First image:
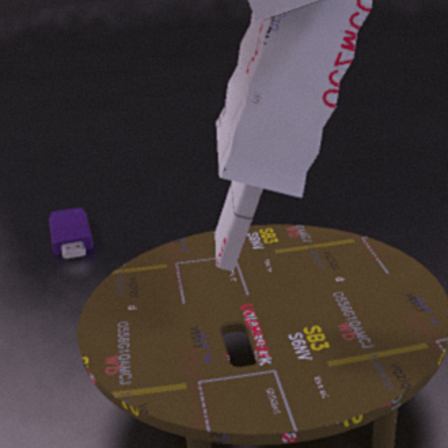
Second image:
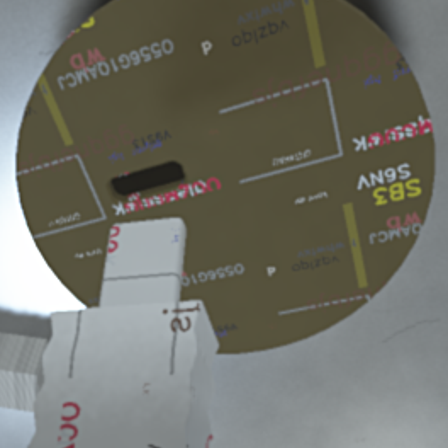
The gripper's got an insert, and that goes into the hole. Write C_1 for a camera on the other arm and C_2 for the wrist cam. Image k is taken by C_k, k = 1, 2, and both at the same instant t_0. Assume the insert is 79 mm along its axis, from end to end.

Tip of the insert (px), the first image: [224, 251]
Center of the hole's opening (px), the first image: [238, 342]
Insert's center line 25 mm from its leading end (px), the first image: [259, 148]
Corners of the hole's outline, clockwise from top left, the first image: [220, 323], [245, 320], [259, 362], [231, 366]
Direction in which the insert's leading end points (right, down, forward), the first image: [-0.29, 0.88, 0.38]
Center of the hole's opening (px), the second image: [146, 183]
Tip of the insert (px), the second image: [148, 227]
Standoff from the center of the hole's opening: 21.6 mm
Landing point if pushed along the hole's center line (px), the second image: [160, 173]
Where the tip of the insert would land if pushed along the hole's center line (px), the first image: [230, 334]

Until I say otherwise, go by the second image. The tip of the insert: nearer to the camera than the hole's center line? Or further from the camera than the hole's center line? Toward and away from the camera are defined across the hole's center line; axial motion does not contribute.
Nearer

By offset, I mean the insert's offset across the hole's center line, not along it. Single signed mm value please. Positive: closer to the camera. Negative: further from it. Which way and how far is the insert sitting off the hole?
3.0

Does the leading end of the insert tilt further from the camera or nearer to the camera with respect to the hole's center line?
Nearer

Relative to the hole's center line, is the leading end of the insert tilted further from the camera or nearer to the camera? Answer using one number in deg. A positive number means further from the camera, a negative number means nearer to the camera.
-20

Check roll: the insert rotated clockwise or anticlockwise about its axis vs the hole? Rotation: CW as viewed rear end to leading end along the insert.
Clockwise

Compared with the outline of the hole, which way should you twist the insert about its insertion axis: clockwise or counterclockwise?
Twist it counterclockwise.

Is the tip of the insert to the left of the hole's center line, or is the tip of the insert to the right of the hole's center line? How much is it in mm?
Right, 2.5 mm

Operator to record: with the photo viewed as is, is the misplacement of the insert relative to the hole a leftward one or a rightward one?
Rightward

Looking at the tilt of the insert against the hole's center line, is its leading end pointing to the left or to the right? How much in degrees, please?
Left, 5 deg

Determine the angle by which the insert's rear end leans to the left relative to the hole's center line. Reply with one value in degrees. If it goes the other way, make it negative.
-5
